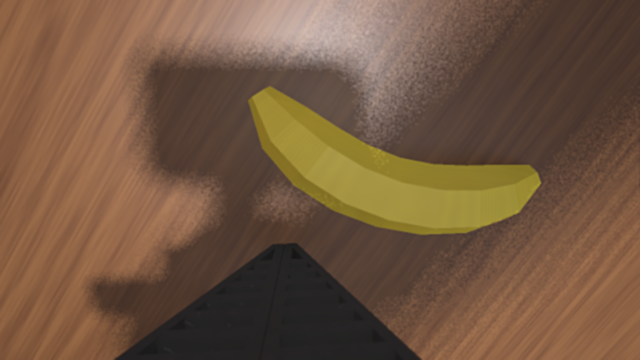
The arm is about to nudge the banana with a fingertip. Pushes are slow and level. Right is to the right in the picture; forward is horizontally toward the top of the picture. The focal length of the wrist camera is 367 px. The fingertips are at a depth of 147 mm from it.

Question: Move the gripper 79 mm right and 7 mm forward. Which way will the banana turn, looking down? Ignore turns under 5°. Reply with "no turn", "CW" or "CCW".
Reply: no turn

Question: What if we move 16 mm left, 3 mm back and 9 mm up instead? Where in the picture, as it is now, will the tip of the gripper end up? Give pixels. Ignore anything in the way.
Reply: [241, 276]

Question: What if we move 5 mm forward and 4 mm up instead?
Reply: [284, 251]
